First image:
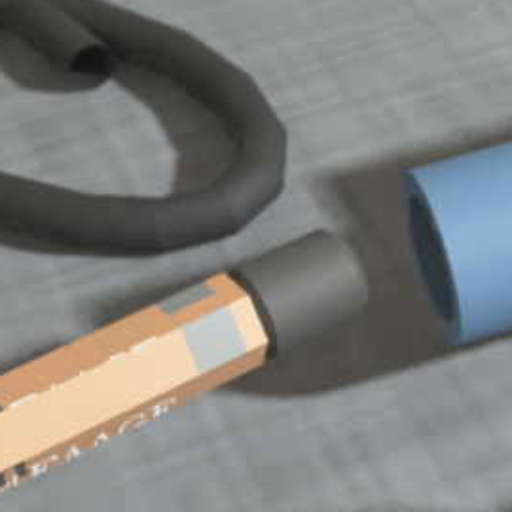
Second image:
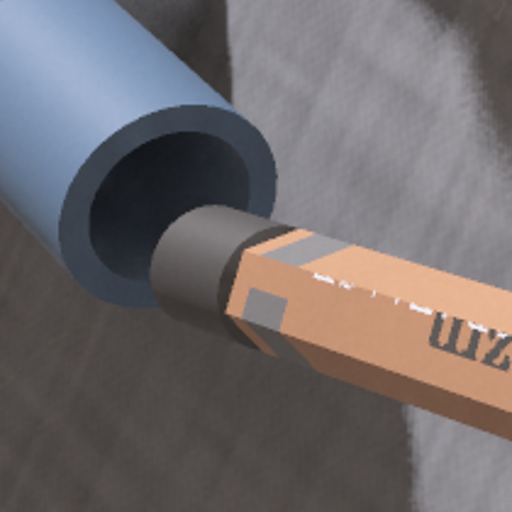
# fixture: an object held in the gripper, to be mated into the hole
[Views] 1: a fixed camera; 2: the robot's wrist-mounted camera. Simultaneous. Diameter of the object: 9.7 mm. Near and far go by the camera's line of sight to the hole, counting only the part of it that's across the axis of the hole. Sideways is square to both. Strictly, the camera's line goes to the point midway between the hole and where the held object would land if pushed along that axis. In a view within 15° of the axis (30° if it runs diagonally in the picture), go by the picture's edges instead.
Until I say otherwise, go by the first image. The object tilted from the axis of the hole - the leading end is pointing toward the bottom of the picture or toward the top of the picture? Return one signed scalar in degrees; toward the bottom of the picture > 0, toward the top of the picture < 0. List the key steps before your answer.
Leading end at (346, 268)
30 mm back along its center line: (74, 398)
If it were straight, that would be at (47, 355)
The difference has a component of 48.6 px toward the bottom of the picture
At about 10.57 px/mm, that's 48.6 / 10.57 = 4.6 mm
Its tail end leans asin(4.6 / 30) = 9° that way, so its leading end points toward the top of the picture
So: -9
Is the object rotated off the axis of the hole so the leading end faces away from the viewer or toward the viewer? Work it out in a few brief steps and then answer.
If it were straight, the object would be seen about 82° from end-on
It's seen about 69° from end-on
Its tail end leans 82 - 69 = 13° toward the viewer, so its leading end points away from the viewer
So: Away
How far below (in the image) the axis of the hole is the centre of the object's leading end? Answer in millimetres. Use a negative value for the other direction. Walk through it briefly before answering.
Leading end at (346, 268), hole at (430, 258)
Gap along the axis ≈ 8.3 mm
Pushed straight in, it lands at (425, 246)
Its miss has a component of 13.5 px toward the top of the picture
Scale that way ≈ 9.93 px/mm
Offset = 13.5 / 9.93 = 1.4 mm
So: -1.4
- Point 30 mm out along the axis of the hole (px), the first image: (137, 344)
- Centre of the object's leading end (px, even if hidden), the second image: (200, 263)
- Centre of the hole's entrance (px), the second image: (171, 207)
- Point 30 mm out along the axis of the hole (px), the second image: (343, 376)
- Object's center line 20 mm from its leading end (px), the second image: (340, 309)
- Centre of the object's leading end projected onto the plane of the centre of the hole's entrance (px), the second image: (156, 219)
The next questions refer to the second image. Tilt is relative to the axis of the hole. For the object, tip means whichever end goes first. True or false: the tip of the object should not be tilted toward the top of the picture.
False
